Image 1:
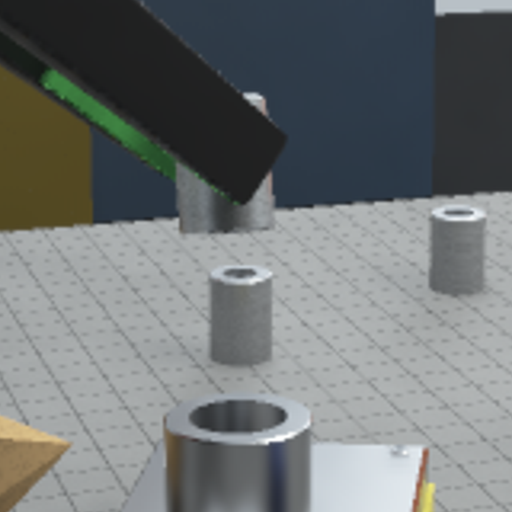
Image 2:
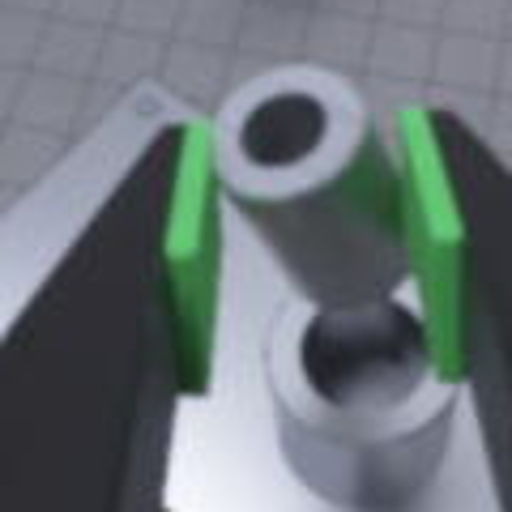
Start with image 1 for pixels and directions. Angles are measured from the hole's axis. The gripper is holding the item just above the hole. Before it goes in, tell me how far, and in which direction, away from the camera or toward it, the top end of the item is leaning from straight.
17.1 degrees, away from the camera
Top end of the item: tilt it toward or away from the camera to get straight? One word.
toward
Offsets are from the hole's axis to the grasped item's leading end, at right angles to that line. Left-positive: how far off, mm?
1.5 mm
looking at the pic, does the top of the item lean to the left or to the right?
left
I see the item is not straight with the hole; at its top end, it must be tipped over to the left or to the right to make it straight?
It must be tipped to the right.
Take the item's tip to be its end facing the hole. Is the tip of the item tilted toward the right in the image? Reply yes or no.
yes
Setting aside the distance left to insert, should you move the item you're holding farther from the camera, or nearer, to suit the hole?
Nearer
